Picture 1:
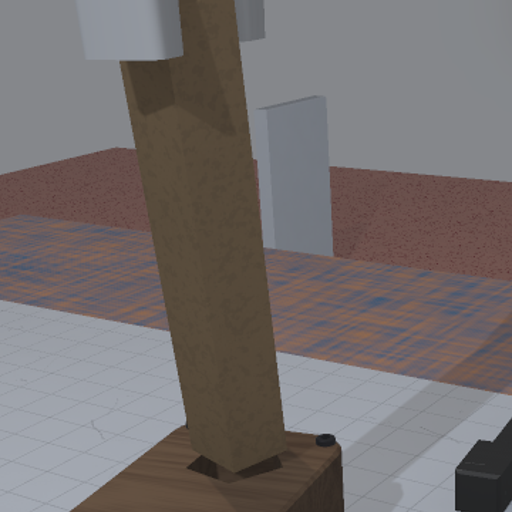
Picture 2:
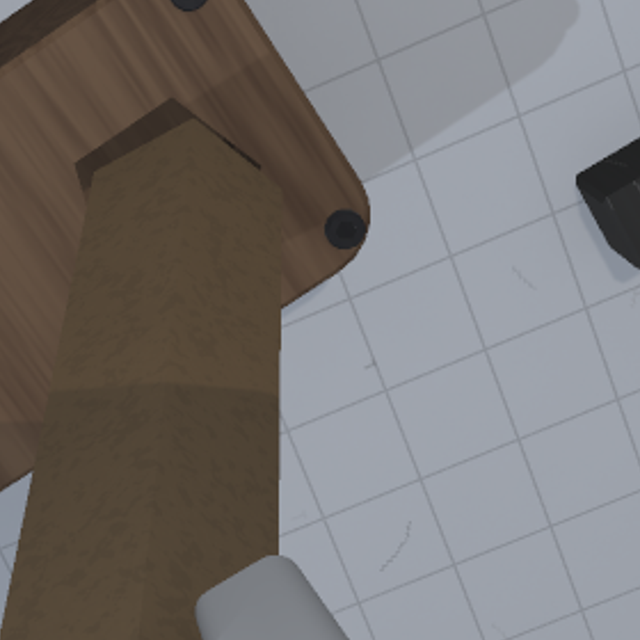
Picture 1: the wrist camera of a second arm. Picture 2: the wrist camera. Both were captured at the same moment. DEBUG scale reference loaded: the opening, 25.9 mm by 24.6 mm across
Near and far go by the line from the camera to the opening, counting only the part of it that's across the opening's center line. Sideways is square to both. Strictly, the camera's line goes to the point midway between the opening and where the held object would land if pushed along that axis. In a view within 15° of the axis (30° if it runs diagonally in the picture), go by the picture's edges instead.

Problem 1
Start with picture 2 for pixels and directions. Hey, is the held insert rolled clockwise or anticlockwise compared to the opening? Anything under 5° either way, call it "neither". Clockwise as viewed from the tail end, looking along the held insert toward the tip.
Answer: neither
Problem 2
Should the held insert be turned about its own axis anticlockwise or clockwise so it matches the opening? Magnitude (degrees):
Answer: 1° anticlockwise
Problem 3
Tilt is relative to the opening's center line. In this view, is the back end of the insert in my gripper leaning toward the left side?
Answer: Yes
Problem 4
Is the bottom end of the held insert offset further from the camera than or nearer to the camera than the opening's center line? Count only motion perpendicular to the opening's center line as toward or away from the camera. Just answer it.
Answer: Further
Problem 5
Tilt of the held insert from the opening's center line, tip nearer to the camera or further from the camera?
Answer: Nearer
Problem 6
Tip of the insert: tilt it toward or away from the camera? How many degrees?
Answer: Away, 7°
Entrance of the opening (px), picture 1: (236, 460)
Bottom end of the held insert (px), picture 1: (242, 443)
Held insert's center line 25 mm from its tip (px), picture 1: (230, 366)
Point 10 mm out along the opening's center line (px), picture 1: (233, 426)
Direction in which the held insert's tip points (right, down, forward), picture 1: [0.05, 0.77, 0.64]
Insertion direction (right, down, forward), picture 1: [0.04, 0.91, 0.41]
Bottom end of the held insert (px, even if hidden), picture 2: (185, 203)
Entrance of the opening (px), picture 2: (166, 194)
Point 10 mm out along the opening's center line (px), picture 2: (175, 212)
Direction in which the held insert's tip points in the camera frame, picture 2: [0.14, -0.52, 0.85]
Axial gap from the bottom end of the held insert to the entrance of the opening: 5 mm
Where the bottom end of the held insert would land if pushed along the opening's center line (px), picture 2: (180, 195)
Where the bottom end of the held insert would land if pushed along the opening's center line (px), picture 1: (243, 459)
